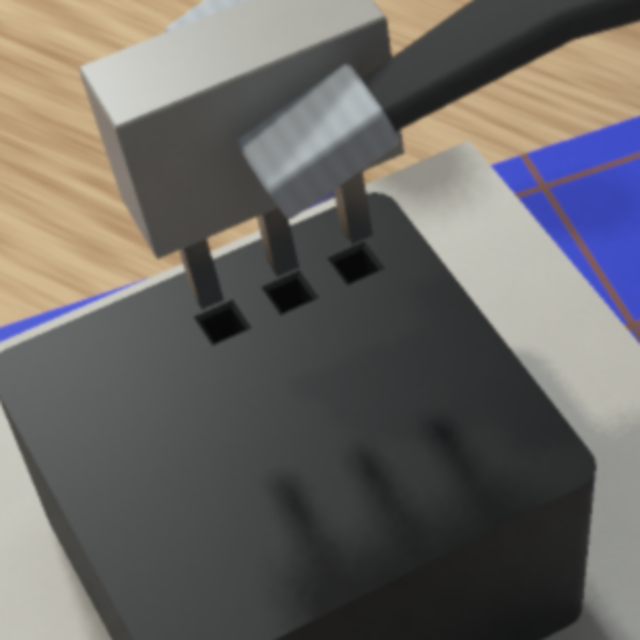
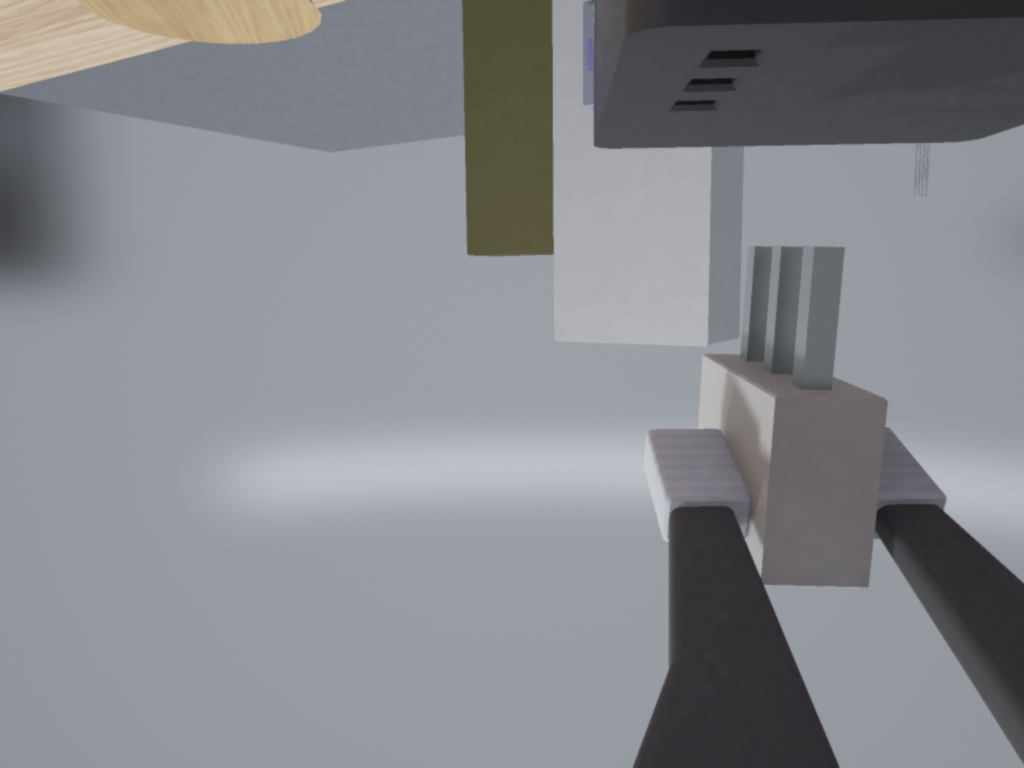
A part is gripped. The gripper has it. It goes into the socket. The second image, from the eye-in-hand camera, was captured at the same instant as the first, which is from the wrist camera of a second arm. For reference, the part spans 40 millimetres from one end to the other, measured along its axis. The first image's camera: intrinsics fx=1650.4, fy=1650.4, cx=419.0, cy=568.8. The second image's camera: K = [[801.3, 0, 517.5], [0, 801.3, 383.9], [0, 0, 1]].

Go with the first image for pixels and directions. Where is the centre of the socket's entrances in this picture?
[290, 292]
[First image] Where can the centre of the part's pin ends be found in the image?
[283, 264]
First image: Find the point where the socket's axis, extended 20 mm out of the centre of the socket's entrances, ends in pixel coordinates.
[276, 202]
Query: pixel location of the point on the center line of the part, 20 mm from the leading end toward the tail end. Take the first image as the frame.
[259, 162]
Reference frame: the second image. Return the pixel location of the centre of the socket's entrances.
[714, 85]
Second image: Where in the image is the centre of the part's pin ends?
[790, 246]
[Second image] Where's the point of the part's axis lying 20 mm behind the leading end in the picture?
[778, 393]
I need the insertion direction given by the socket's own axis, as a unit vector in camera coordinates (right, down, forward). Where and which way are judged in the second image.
[-0.01, -0.99, -0.13]
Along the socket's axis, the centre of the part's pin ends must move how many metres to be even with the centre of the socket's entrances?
0.020 m
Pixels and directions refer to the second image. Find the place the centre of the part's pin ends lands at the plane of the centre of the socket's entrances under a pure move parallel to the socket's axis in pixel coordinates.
[795, 91]
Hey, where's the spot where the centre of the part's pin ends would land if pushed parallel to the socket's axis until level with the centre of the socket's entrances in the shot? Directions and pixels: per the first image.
[296, 352]
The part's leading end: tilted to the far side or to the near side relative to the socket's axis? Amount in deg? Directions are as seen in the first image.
1° to the near side
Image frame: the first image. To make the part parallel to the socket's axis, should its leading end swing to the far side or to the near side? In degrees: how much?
1° to the far side
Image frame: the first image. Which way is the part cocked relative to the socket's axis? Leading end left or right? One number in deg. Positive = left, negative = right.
-3
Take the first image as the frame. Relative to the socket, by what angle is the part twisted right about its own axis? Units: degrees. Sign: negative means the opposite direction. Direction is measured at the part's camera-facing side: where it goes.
-3
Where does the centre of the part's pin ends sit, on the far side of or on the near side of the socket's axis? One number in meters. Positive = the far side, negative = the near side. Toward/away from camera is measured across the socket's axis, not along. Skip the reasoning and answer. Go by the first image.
-0.012
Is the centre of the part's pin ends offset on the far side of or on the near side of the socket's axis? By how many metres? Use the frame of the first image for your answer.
0.012 m to the near side
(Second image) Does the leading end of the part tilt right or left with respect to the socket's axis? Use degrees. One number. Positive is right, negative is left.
3
